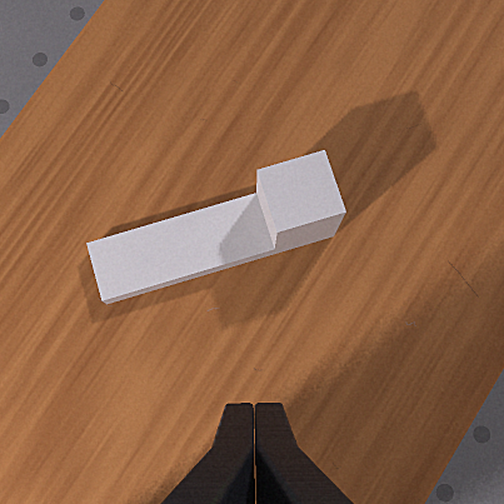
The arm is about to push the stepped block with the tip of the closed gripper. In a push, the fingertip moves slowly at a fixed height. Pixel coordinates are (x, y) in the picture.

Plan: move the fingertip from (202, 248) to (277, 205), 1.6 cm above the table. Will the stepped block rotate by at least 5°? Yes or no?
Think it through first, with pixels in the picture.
In the picture, it goes mostly right.
The center of mass is at (248, 223).
The push's line passes through the center of mass.
Pushing right, through the center of mass, slides it with almost no turn.
Answer: No
